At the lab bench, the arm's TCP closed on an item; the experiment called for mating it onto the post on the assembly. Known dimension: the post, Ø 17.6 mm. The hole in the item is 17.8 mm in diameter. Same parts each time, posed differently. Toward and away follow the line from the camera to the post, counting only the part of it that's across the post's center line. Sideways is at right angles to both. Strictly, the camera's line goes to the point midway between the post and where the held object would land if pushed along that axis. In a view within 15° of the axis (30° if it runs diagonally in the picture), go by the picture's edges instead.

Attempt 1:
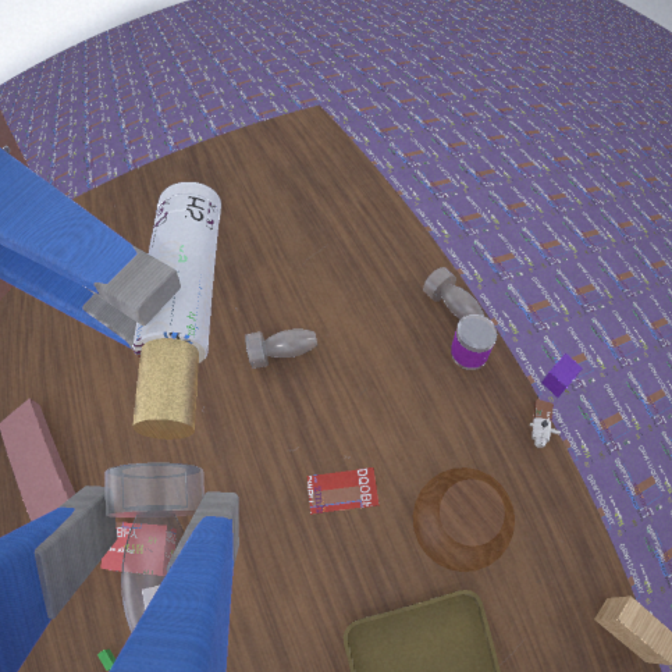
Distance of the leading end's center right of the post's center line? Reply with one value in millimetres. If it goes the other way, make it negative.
-2.0
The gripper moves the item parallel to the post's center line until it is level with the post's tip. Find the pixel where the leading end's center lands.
[156, 429]

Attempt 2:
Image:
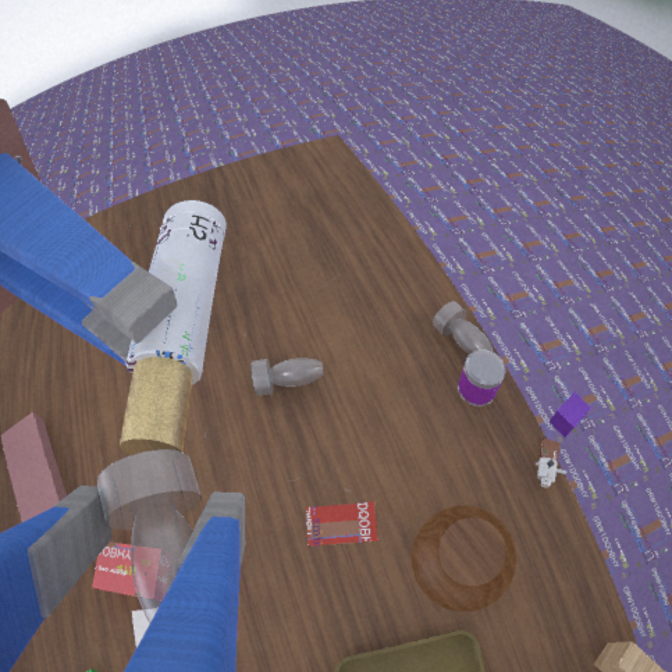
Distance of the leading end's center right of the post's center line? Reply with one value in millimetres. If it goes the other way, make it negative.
-1.1
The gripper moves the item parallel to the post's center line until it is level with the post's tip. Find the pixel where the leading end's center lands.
[146, 454]

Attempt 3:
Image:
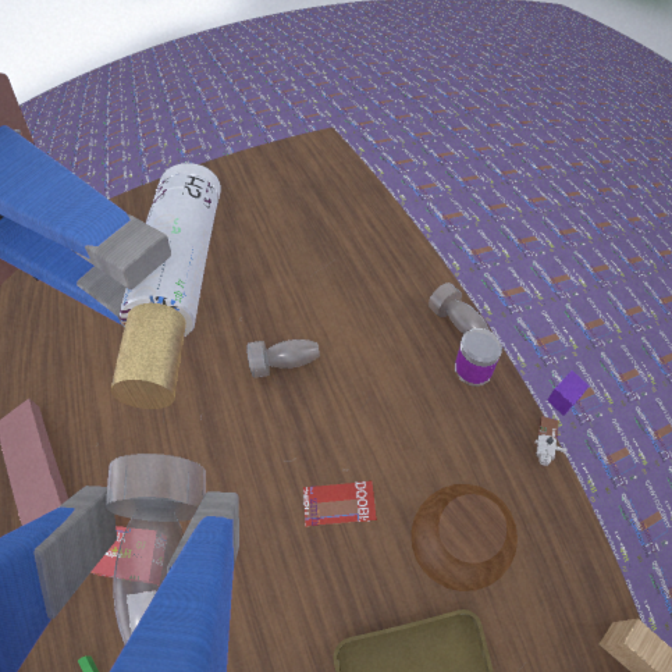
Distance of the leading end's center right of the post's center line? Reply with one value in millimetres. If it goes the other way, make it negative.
7.0
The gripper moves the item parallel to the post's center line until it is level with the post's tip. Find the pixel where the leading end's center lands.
[164, 413]

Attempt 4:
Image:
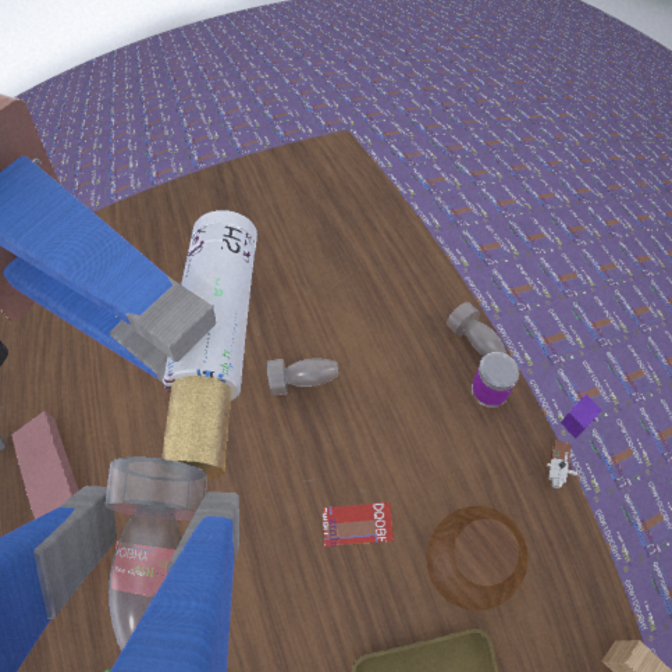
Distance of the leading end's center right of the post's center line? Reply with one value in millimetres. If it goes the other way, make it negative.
-9.3
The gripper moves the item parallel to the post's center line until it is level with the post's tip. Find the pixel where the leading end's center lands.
[159, 468]

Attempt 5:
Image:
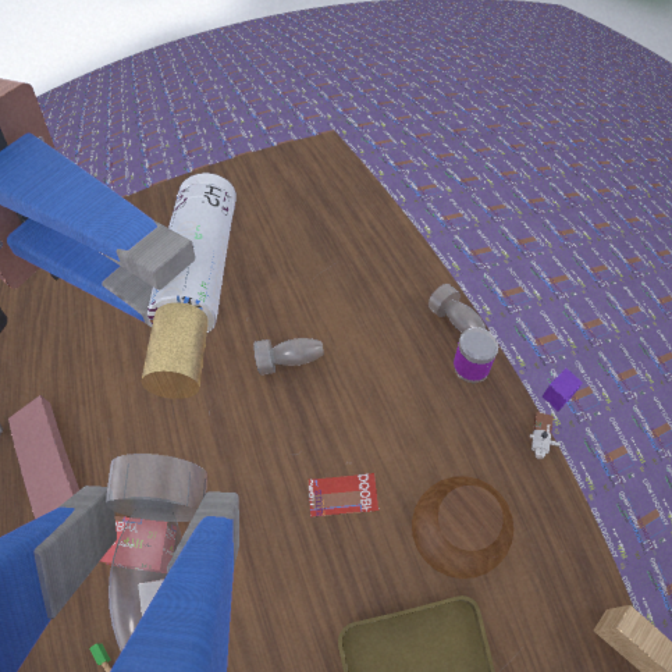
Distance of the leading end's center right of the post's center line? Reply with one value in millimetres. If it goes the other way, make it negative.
0.0
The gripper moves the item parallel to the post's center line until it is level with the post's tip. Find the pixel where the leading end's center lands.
[170, 385]

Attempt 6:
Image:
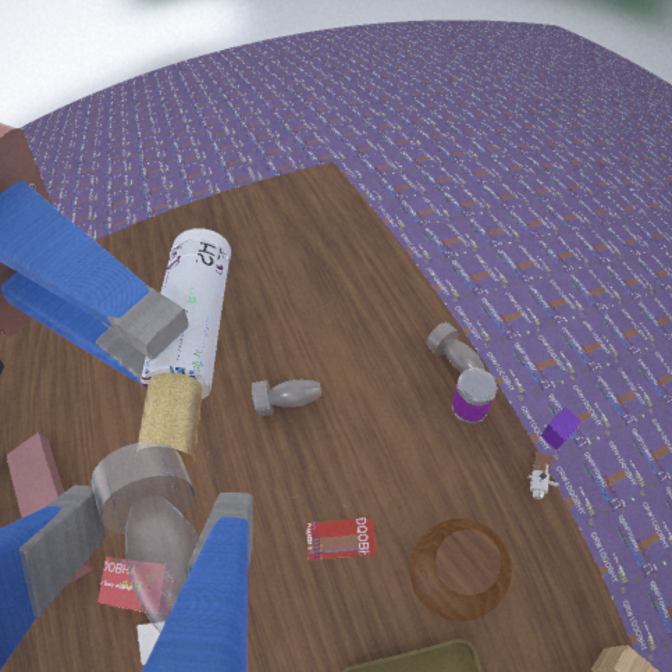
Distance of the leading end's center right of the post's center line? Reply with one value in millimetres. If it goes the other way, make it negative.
-7.6
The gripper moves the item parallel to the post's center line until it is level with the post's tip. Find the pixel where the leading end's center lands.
[140, 452]

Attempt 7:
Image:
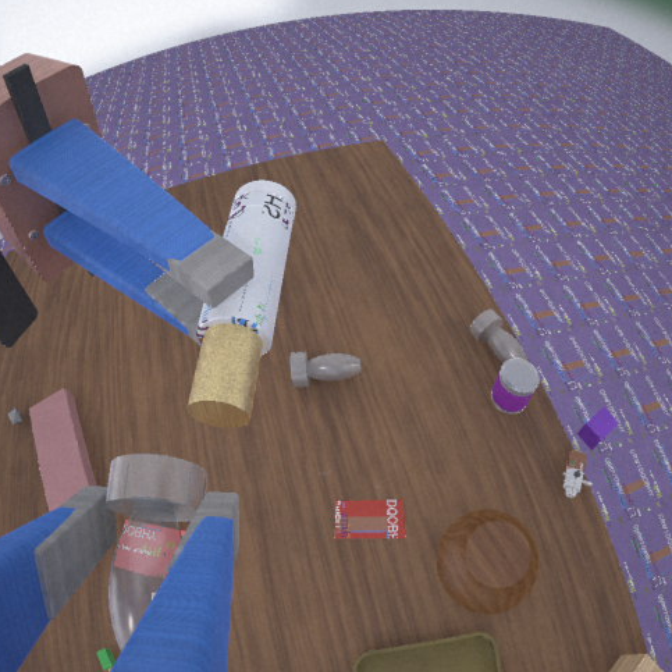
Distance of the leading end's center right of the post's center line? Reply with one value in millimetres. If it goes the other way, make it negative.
-13.1
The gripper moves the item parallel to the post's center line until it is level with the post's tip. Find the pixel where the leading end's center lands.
[170, 417]

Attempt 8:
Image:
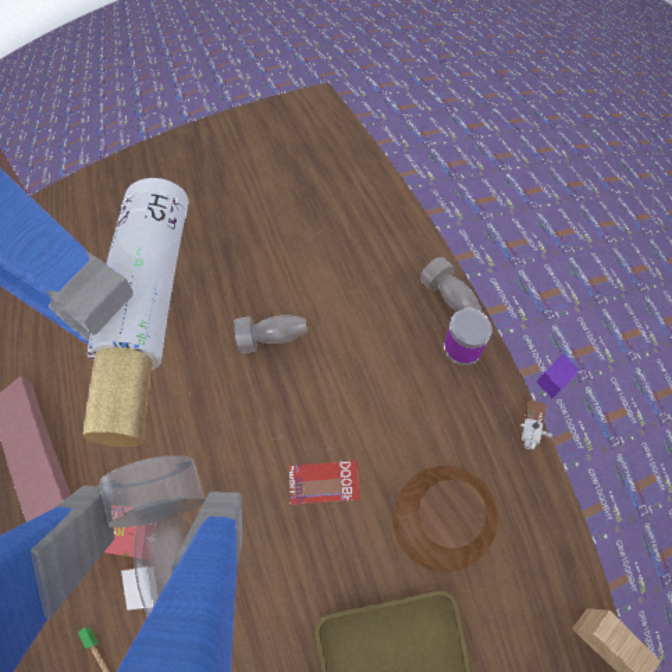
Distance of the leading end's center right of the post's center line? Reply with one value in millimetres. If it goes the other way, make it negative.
10.4
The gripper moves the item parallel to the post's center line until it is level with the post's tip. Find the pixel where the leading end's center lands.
[149, 441]
